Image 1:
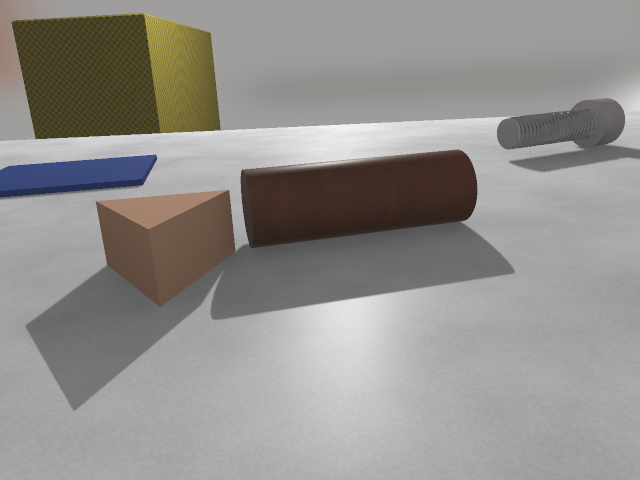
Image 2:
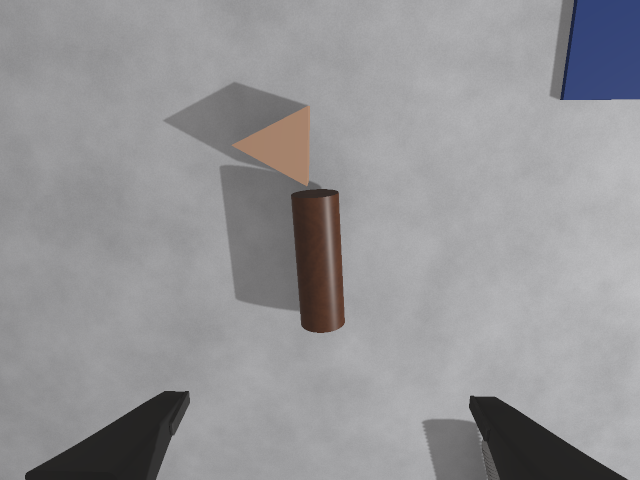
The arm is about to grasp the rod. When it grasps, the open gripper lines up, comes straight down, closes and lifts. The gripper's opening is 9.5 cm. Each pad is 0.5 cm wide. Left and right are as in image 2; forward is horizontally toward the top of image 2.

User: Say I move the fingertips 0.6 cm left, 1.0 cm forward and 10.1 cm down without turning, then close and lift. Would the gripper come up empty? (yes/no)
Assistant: yes

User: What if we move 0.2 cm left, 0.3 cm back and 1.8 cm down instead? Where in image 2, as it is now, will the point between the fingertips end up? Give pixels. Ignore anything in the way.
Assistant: [323, 374]
